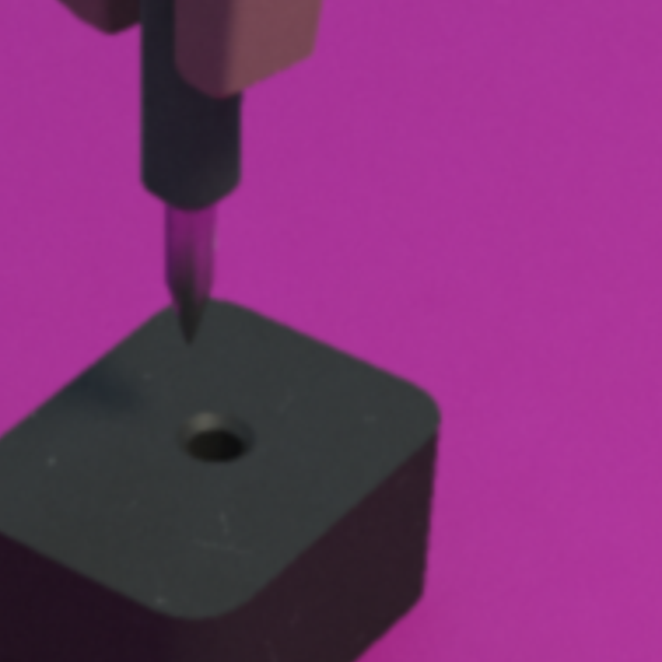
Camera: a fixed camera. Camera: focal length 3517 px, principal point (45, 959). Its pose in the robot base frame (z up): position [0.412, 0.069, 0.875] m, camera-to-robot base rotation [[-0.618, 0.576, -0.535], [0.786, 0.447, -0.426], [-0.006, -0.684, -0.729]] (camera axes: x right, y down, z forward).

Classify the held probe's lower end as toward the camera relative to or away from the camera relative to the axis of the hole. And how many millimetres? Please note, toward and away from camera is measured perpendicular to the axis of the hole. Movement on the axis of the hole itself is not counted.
Away, 1.0 mm

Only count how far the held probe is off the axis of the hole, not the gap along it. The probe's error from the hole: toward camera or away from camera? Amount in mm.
Away from camera, 1.0 mm.

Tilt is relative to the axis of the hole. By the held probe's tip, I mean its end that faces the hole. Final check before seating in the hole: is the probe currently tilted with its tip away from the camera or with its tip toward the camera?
It is tilted with its tip 2.2° toward the camera.

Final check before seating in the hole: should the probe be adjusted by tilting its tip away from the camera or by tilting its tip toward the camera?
It should be adjusted by tilting its tip 2.2° away from the camera.

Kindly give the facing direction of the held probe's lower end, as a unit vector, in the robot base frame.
[0.02, 0.04, -1.00]

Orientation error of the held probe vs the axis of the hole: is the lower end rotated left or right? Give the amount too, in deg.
Right, 1.0°

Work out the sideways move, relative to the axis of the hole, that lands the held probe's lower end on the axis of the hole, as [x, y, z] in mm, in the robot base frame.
[-0.8, 2.9, 0.0]
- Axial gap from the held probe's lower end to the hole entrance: 10.4 mm

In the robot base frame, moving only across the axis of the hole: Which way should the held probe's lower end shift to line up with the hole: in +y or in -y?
+y
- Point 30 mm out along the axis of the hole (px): (225, 171)
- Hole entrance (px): (215, 437)
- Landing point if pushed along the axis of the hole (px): (187, 430)
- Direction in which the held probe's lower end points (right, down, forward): [0.02, 0.71, 0.70]
